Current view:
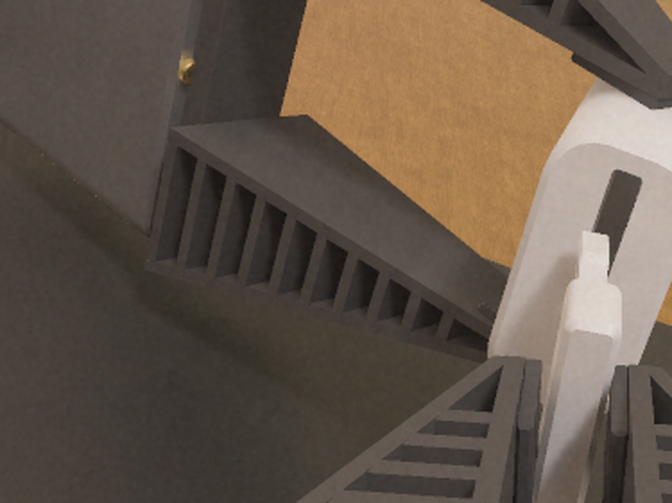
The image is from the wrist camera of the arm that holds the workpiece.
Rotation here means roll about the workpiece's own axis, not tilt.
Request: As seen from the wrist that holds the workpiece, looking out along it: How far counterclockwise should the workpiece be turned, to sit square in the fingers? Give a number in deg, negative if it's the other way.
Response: 7
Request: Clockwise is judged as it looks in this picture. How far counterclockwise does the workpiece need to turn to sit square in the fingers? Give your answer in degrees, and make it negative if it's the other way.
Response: 7
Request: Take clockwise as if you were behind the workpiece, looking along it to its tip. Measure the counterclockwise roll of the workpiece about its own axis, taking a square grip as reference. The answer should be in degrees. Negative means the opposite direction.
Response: -7
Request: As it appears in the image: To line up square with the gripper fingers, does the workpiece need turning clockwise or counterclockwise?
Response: Counterclockwise
